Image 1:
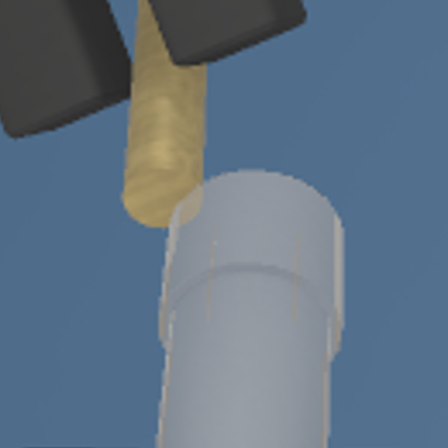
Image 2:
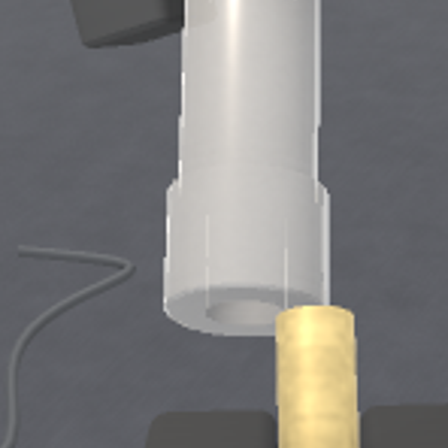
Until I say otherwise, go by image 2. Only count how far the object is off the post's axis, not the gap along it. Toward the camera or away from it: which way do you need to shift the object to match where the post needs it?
Toward
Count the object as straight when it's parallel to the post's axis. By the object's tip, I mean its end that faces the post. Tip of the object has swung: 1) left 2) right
1
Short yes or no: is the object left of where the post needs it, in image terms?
Yes
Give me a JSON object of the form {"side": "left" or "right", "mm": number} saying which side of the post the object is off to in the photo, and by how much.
{"side": "left", "mm": 5.4}
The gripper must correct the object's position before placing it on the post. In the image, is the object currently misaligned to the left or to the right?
To the left
